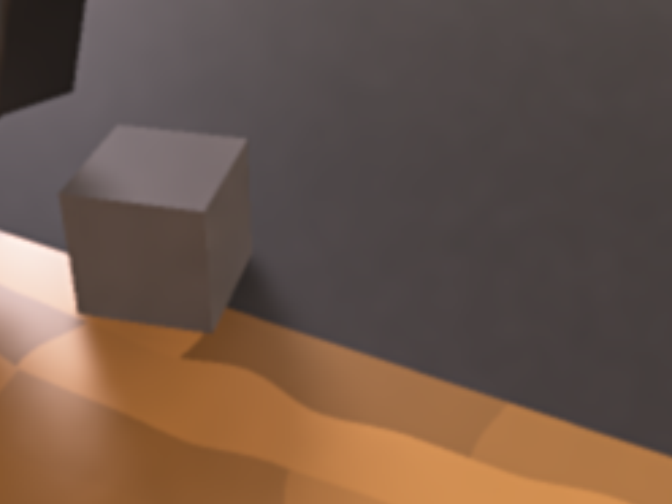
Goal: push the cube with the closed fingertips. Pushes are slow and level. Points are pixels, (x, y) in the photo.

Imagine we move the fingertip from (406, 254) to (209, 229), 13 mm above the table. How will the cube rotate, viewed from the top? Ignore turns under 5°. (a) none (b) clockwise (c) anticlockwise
a

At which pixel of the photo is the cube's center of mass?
(163, 225)
